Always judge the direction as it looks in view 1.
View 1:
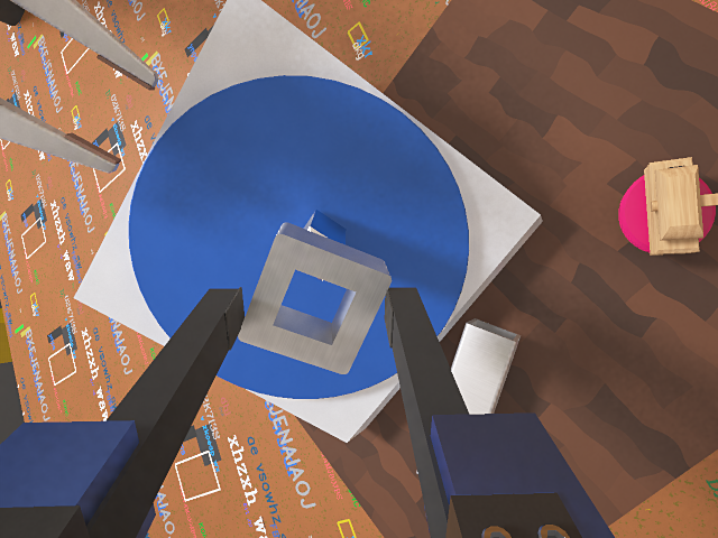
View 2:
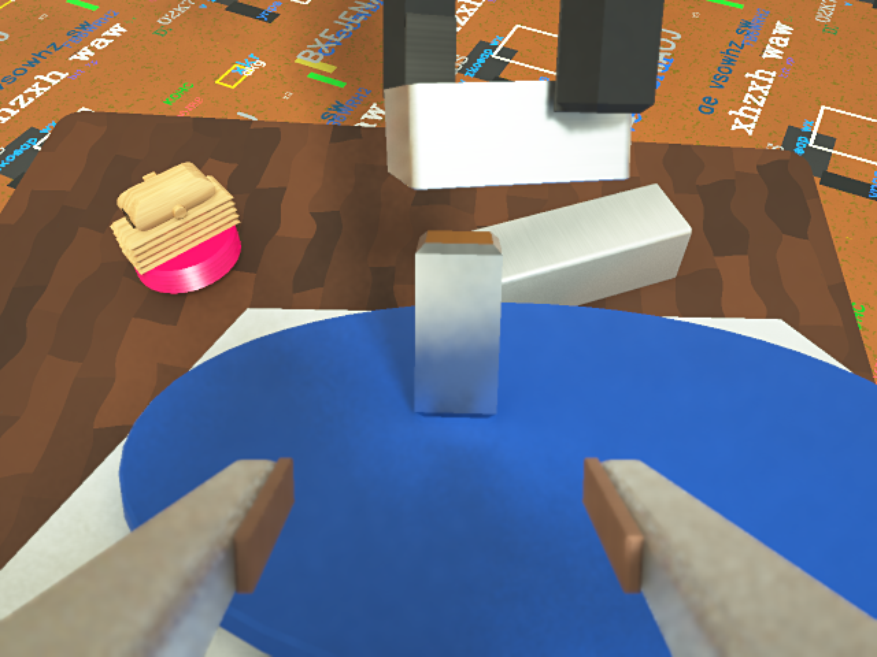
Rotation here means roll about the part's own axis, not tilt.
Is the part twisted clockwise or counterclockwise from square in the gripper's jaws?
clockwise
